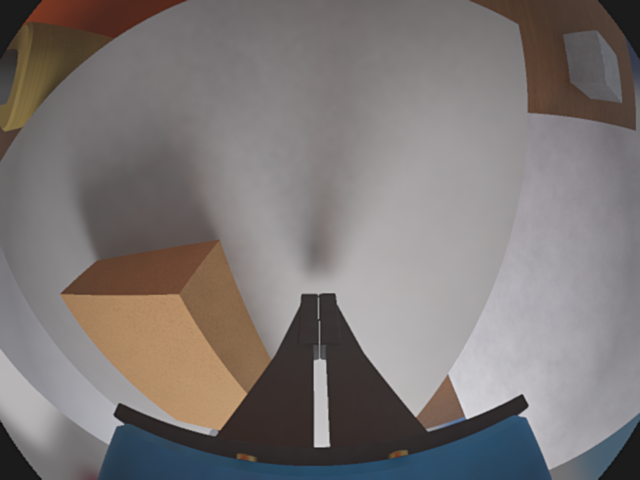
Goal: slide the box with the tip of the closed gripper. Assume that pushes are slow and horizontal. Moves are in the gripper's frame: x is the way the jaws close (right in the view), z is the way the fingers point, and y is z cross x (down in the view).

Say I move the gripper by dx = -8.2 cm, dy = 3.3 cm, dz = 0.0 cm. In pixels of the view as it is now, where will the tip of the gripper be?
(184, 336)

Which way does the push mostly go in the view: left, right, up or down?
left

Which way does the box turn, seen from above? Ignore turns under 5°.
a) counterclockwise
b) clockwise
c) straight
a
